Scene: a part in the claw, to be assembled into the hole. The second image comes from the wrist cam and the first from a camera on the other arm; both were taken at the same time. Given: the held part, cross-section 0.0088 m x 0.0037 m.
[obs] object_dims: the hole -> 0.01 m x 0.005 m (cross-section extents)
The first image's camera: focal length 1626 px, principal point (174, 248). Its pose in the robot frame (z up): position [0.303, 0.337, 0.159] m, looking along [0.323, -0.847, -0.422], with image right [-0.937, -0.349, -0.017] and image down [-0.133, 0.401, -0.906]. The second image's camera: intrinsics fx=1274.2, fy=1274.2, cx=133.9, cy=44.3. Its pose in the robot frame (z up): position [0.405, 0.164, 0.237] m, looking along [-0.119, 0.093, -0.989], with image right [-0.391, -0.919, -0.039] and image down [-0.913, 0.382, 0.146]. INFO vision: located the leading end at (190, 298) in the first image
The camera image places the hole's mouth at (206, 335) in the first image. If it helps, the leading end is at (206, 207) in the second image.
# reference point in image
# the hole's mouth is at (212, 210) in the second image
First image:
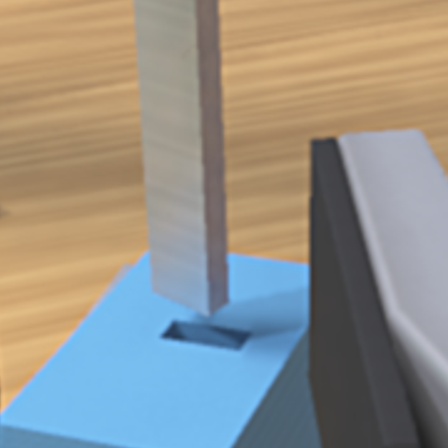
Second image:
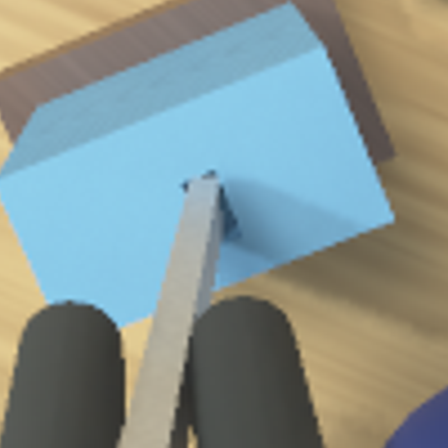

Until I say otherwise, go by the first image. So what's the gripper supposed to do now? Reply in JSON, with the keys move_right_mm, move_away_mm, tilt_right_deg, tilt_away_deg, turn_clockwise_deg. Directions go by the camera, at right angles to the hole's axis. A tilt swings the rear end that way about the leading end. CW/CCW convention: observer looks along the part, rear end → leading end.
{"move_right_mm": 1.8, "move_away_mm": -0.5, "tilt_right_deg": 2, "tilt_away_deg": 5, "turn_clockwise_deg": -21}
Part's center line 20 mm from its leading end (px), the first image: (182, 143)
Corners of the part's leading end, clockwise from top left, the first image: (151, 293), (172, 280), (229, 303), (208, 317)
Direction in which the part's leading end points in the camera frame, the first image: [0.05, 0.87, 0.49]
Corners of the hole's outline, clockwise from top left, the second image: (180, 184), (214, 170), (243, 236), (209, 250)
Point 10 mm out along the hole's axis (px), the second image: (213, 232)
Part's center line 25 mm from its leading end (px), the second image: (192, 275)
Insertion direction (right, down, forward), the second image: [0.04, -0.15, 0.99]
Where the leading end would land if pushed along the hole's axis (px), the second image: (205, 198)
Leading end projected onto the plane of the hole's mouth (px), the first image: (190, 333)

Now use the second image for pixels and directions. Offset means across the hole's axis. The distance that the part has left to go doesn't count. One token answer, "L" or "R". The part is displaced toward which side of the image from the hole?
L

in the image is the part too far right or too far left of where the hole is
too far left

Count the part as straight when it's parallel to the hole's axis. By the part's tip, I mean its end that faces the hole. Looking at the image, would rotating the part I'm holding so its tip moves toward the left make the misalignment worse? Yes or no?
No

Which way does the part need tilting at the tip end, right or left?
Left
